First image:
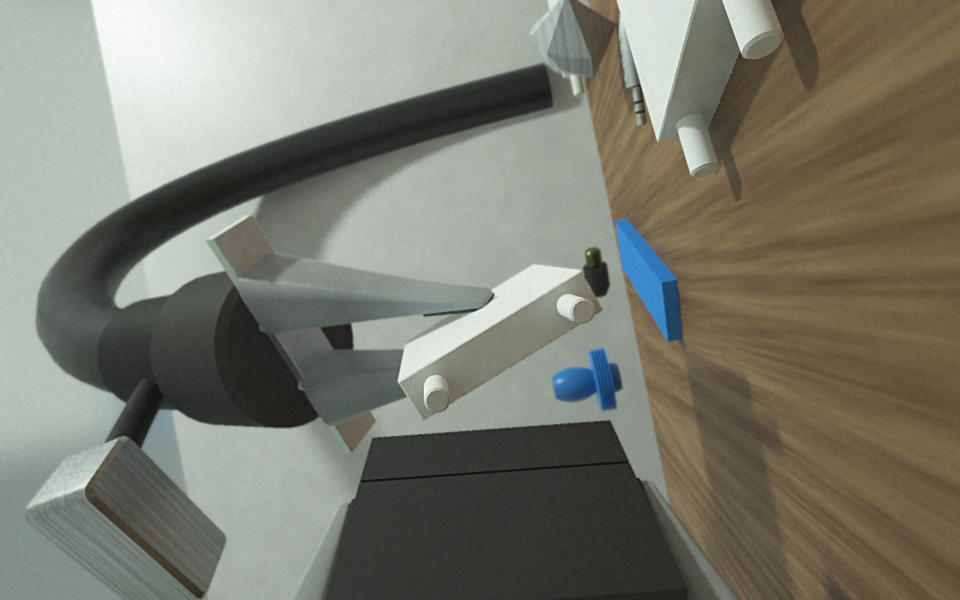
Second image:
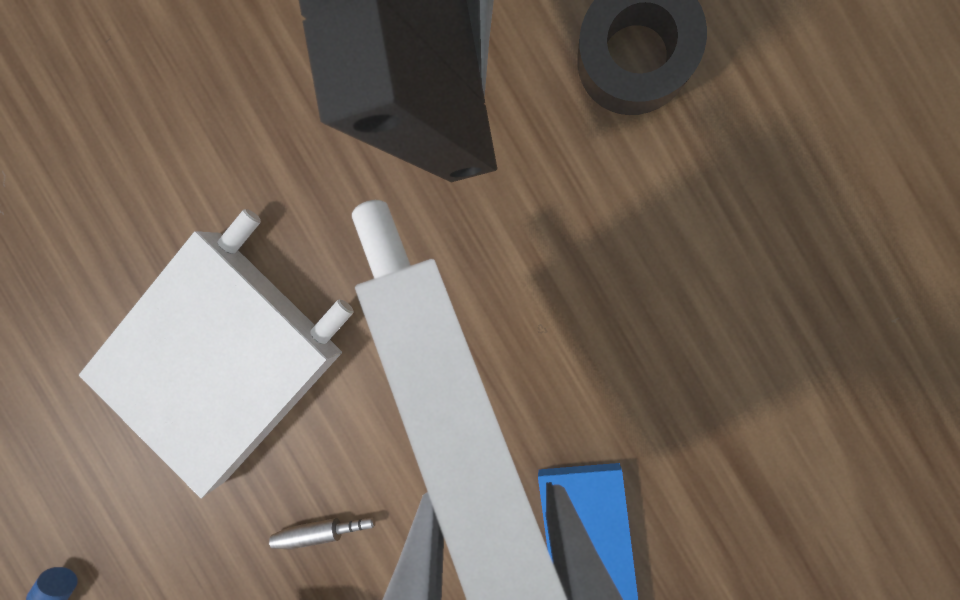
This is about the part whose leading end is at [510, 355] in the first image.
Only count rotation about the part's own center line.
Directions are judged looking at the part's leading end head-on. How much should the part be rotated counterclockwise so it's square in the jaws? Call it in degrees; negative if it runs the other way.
-6
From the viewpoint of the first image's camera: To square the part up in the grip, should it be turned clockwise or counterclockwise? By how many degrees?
clockwise, 6°
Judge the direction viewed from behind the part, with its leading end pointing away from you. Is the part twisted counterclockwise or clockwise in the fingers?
clockwise
